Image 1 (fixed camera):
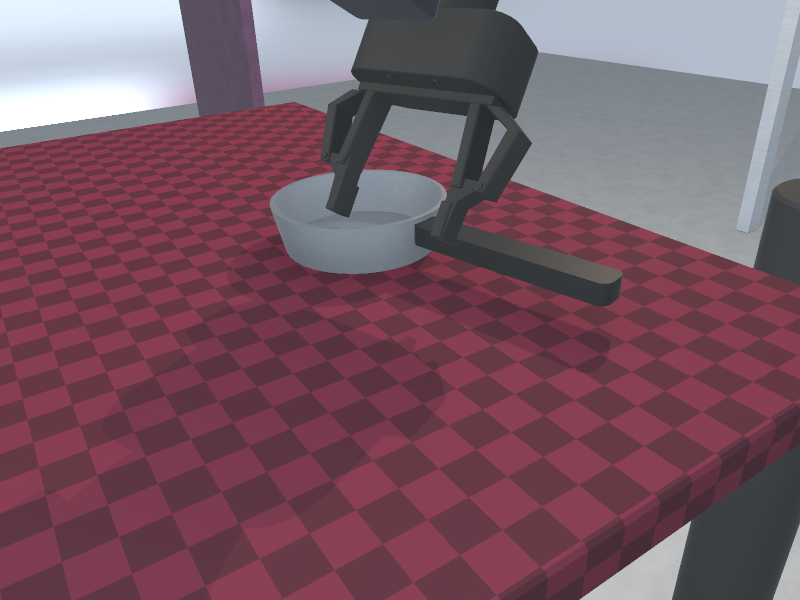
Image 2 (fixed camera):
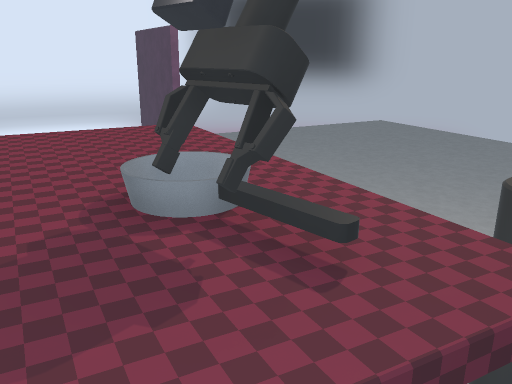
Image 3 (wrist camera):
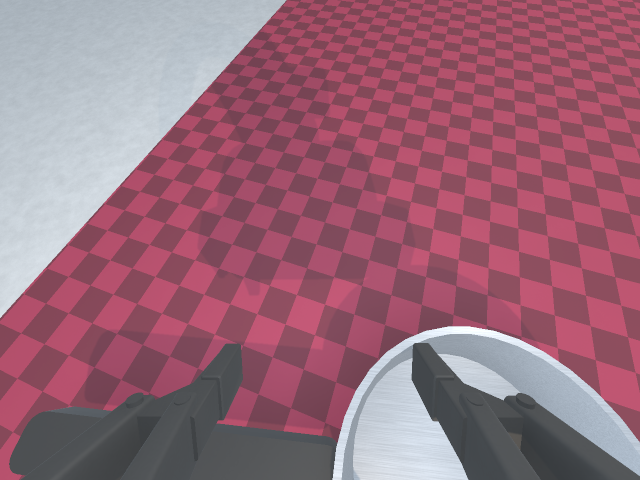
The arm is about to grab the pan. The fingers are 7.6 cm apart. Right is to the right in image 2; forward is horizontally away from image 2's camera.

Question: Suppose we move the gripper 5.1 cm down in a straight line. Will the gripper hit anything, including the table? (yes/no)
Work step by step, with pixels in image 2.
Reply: Path of the gripper's tip: (191, 178) to (193, 234)
Height above the table: 4.3 cm to -0.7 cm
After 1.2 cm, a finger hits the pan at (158, 180).
Answer: yes
